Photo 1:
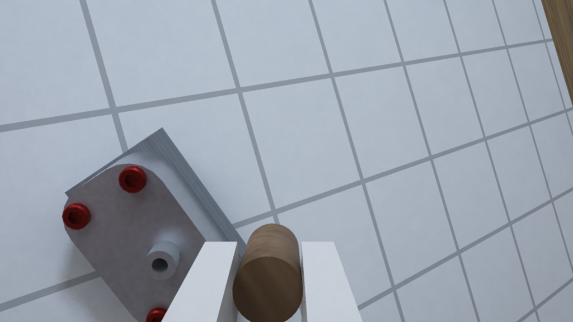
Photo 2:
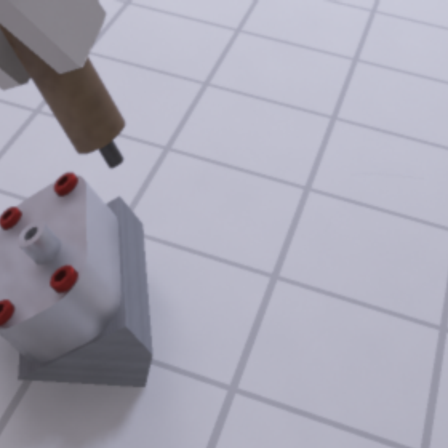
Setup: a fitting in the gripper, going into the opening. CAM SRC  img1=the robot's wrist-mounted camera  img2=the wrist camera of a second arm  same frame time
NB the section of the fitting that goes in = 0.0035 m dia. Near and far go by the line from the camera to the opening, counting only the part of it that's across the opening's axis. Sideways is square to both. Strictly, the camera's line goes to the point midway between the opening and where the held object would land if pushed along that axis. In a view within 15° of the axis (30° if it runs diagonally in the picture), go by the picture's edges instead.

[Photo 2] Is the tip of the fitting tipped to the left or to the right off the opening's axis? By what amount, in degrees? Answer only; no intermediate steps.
8 degrees left
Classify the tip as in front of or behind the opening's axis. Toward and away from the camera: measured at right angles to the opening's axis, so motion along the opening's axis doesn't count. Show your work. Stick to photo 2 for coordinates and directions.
Photo 2: tip at [116, 163], opening at [30, 233]
Photo 1: tip at [273, 242], opening at [159, 265]
Let g be the gap along the axis, d the offset away from photo 2's camera, and s the offset to the right in photo 2
s ≈ 23.0 mm
In photo 2 it looks -1.9 mm out along the axis: 0.88 g + 0.47 d - 0.03 s = -1.9
In photo 1 it looks 19.7 mm across the axis (right is positive): -1.0 d + 0.08 s = 19.7
Solving: g = 8.2 mm, d = -17.9 mm
Answer: In front
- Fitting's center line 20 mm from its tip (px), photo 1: [270, 266]
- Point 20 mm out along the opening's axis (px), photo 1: [136, 308]
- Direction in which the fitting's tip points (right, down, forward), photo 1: [0.00, -0.06, 1.00]
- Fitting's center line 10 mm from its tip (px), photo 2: [91, 120]
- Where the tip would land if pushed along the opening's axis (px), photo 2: [139, 191]
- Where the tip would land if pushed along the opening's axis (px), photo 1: [274, 229]
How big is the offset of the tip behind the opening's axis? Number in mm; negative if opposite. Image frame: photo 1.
-17.3
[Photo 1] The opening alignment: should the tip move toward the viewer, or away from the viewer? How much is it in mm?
17.3 mm away
